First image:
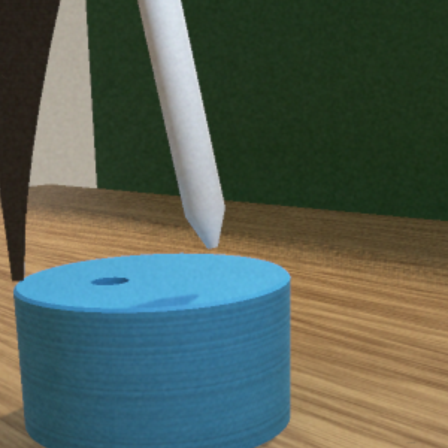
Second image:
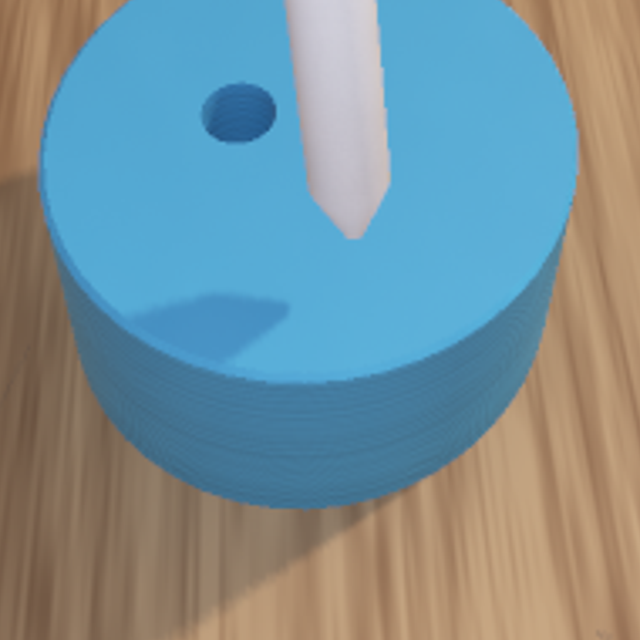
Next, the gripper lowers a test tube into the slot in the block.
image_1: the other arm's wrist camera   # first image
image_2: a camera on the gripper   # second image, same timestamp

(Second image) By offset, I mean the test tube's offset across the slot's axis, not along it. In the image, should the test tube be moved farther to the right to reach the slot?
No
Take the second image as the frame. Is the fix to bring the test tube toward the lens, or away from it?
Away from the lens, 32.5 mm.
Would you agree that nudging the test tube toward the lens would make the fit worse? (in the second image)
Yes
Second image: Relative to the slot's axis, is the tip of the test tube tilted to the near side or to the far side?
near side
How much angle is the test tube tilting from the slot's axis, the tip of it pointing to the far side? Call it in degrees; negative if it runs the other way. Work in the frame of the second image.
-11.7
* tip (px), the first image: [212, 247]
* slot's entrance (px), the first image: [109, 281]
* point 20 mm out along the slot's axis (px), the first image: [106, 220]
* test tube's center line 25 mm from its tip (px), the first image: [195, 166]
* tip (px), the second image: [354, 232]
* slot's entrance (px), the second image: [238, 112]
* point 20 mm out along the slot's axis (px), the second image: [234, 39]
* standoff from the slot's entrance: 12.2 mm
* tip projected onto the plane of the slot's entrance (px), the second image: [353, 273]
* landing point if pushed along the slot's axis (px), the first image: [213, 287]
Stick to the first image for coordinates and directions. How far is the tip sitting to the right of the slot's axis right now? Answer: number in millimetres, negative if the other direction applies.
+33.0
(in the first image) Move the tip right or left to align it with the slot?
left
